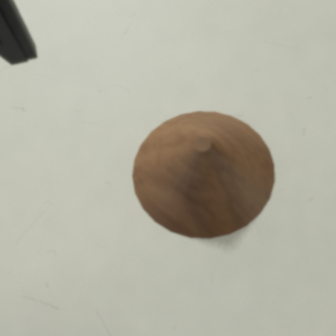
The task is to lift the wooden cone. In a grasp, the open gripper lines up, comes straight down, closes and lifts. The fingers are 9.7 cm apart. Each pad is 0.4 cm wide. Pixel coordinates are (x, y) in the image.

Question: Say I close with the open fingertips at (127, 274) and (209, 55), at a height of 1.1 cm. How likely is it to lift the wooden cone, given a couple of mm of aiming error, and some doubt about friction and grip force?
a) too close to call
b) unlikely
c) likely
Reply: b
